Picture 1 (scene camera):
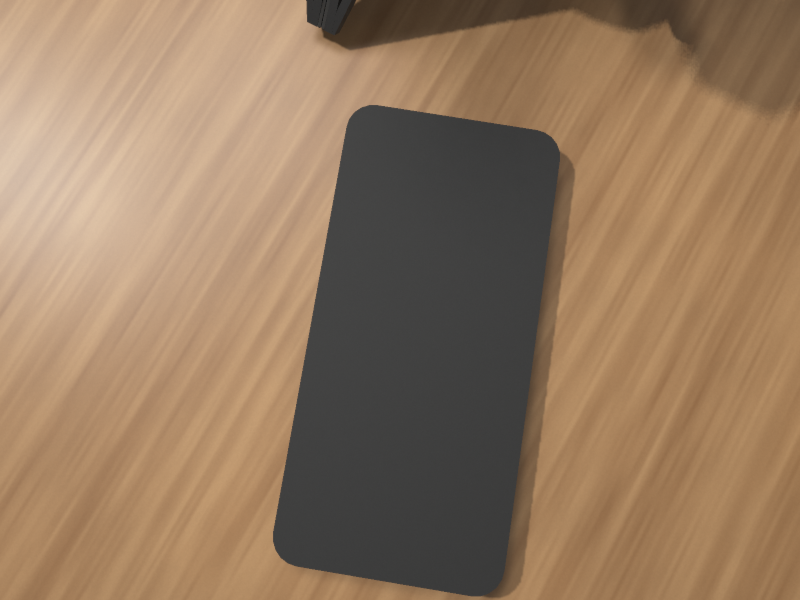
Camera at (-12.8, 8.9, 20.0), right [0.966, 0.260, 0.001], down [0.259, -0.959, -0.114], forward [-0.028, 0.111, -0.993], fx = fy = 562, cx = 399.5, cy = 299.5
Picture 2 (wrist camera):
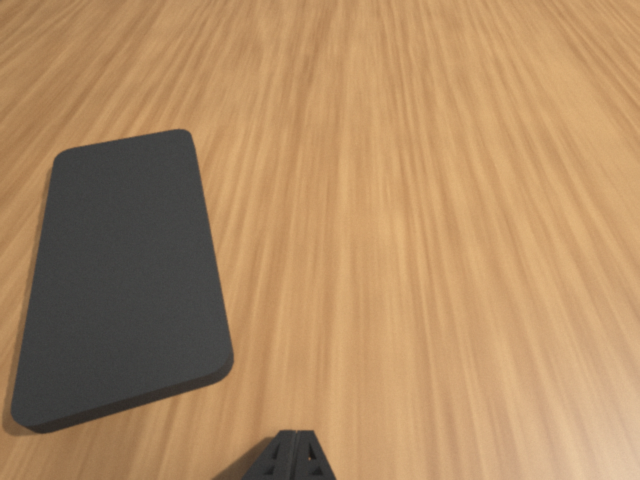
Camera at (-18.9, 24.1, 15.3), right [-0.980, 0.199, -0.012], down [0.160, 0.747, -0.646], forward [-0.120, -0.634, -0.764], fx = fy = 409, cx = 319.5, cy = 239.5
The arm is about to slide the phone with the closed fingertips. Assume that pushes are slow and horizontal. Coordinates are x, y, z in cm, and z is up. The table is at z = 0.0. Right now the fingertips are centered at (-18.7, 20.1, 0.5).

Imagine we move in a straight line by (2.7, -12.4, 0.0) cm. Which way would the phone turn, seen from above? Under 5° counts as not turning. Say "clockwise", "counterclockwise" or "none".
none
